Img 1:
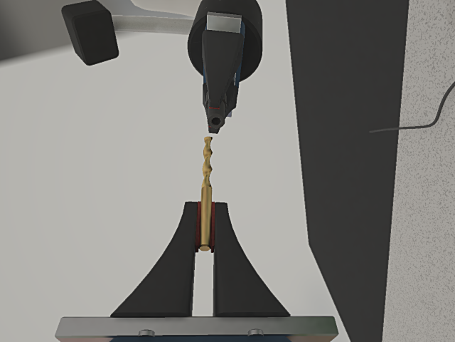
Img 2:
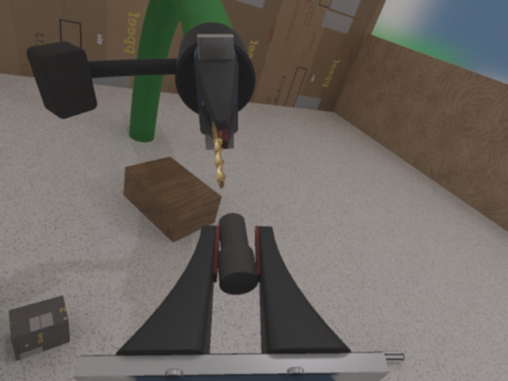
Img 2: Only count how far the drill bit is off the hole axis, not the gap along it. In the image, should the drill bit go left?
No
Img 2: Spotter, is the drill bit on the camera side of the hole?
Yes
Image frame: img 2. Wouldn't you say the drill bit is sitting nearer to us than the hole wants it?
Yes
